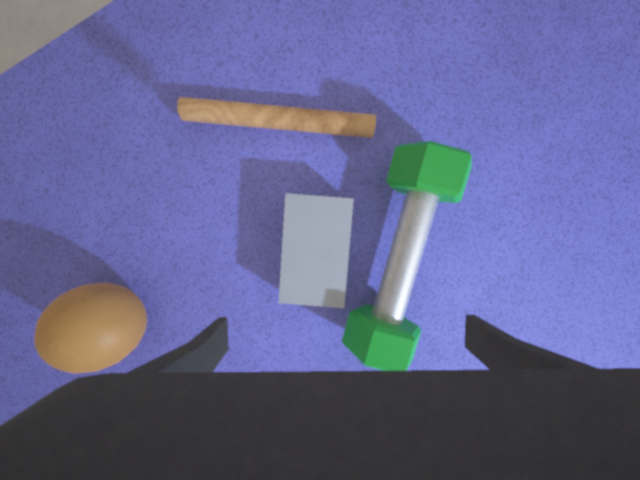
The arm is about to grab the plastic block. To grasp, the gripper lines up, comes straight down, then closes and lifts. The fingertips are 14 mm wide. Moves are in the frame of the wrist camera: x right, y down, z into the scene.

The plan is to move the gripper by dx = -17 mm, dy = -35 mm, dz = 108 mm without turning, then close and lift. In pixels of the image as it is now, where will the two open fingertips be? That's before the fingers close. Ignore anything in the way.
(252, 245) and (373, 244)

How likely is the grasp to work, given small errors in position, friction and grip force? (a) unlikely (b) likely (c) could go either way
b

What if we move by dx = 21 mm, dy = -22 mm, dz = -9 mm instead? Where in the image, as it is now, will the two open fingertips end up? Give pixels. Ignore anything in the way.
(274, 285) and (532, 282)

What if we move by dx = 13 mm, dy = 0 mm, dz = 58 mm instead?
(279, 301) and (435, 299)
